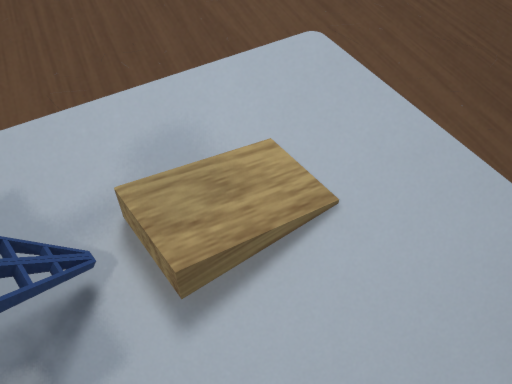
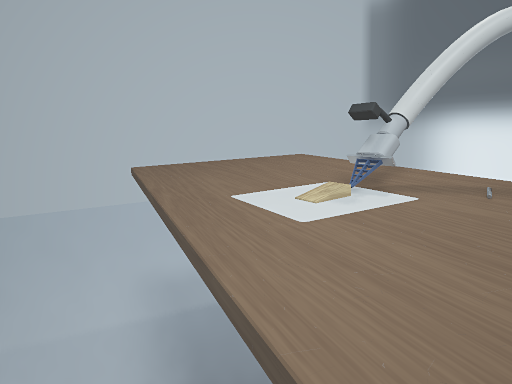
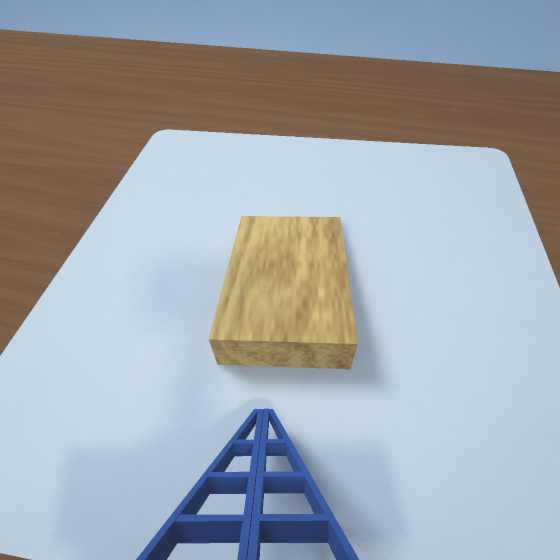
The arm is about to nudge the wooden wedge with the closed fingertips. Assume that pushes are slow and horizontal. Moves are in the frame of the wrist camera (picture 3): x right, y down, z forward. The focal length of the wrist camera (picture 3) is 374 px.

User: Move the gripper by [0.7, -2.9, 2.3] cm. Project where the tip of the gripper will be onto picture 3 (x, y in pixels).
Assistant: [281, 326]

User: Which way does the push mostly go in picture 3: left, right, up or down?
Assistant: up

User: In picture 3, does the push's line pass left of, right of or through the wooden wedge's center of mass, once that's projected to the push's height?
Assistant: Through it

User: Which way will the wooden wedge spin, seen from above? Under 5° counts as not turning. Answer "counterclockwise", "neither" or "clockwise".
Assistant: neither
